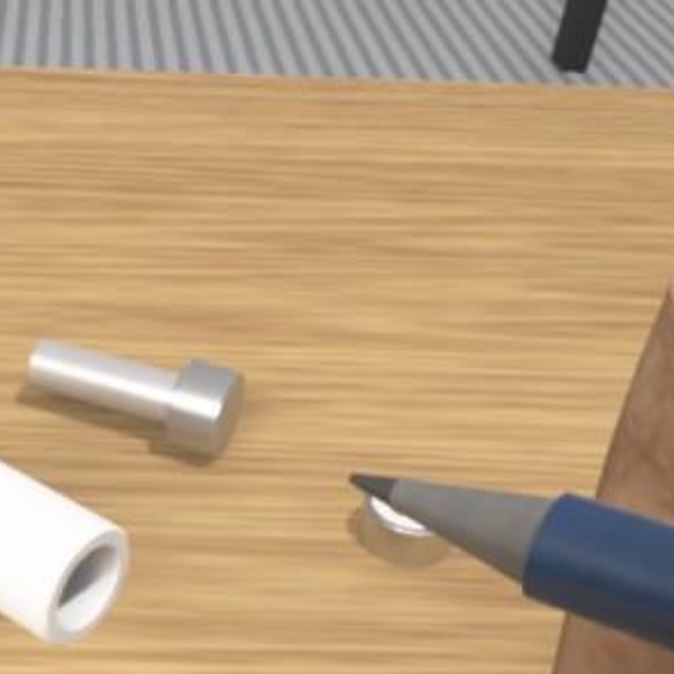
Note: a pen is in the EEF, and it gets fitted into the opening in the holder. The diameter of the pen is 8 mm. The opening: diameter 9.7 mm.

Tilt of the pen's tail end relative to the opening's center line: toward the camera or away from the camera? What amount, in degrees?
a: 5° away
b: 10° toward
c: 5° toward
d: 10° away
c
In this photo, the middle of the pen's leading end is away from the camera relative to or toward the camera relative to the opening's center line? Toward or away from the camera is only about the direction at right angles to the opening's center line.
toward
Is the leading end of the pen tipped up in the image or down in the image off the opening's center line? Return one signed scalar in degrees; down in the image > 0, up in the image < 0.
+5
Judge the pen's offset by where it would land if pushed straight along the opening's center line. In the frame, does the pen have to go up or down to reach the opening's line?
It has to go down in the frame.
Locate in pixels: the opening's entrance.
(88, 588)
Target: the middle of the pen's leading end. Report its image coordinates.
(350, 477)
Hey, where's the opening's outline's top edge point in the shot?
(110, 547)
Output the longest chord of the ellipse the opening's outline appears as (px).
92
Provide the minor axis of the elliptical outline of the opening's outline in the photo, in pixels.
42
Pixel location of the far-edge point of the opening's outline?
(108, 595)
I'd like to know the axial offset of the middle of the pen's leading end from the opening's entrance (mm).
26.9
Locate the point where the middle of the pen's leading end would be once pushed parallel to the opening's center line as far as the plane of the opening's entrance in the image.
(86, 353)
